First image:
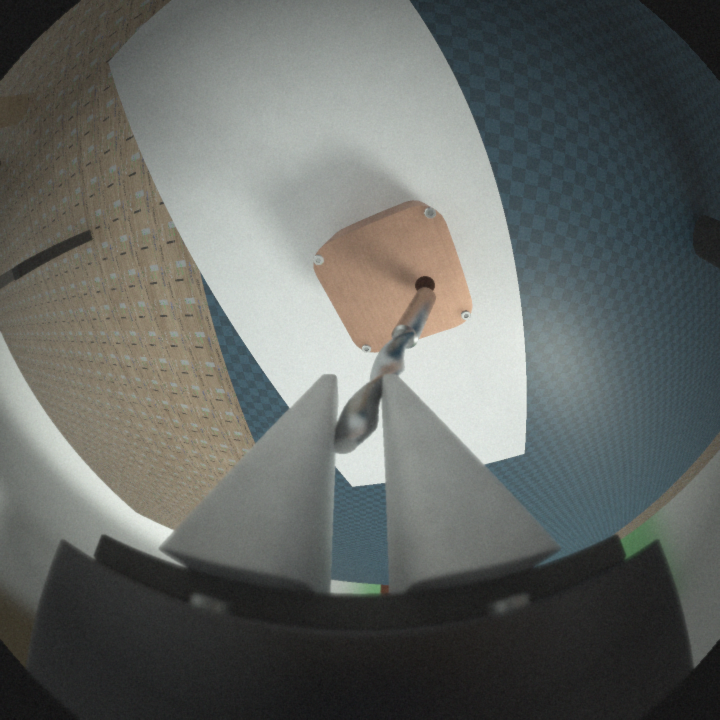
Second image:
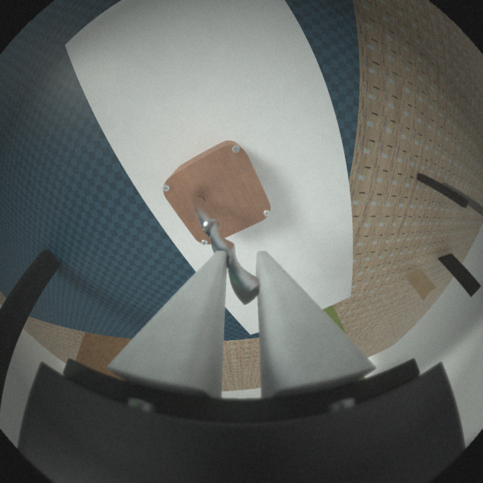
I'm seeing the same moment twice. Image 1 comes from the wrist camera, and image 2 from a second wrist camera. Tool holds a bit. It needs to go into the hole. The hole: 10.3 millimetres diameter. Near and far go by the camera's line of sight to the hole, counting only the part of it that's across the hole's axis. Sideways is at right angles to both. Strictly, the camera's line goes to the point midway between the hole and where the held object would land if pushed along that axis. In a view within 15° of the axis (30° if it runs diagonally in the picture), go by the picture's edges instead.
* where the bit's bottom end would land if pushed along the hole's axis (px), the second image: (198,198)

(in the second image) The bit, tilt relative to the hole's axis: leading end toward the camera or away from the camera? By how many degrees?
away, 7°

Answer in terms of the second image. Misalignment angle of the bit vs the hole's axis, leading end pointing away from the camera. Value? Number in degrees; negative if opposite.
7

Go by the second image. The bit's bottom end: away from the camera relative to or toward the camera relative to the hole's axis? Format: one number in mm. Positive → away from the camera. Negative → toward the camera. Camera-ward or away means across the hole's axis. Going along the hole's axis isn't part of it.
-3

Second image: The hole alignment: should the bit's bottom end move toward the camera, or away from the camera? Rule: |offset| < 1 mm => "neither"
away
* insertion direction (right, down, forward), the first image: [0.10, -0.58, 0.81]
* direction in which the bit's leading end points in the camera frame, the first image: [0.39, -0.55, 0.74]
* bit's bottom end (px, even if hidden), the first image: (426,296)
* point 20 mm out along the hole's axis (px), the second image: (196,213)
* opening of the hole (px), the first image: (425,285)
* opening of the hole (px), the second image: (198,202)
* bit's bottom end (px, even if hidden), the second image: (197,202)
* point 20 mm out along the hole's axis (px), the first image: (429,301)
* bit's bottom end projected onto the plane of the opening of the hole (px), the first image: (424,290)
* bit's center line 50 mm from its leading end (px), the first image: (397,350)
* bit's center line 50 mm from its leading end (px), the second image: (216,235)

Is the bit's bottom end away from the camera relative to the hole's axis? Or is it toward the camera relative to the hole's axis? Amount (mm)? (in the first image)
away, 3 mm

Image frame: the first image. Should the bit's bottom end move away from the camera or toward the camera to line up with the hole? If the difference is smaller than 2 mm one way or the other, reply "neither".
toward
